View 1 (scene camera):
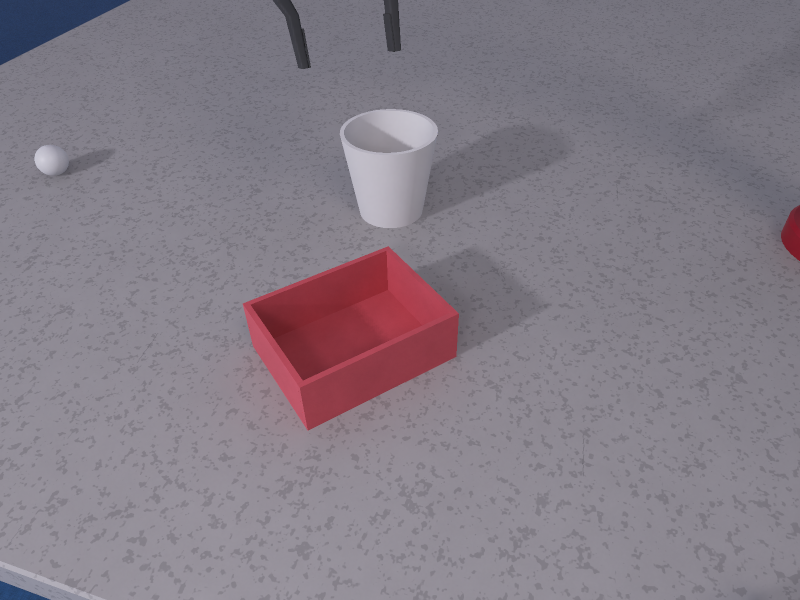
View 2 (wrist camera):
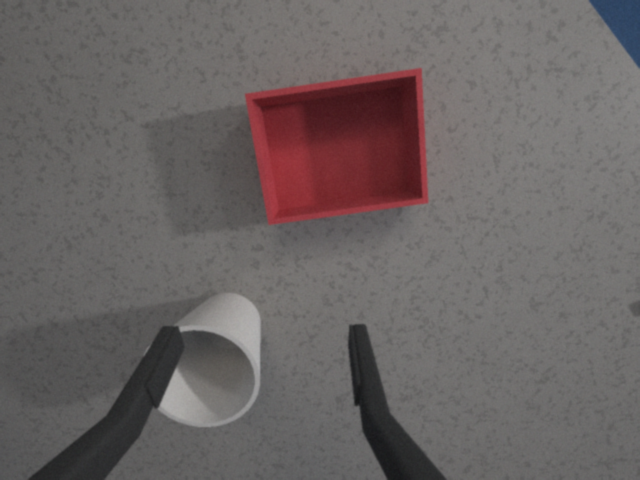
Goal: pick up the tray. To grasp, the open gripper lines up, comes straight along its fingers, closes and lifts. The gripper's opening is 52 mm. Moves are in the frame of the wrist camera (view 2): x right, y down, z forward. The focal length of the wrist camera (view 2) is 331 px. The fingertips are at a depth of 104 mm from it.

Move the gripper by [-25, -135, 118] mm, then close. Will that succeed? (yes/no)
no

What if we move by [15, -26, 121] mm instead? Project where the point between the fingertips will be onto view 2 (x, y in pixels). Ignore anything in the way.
[316, 245]

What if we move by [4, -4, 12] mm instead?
[282, 314]
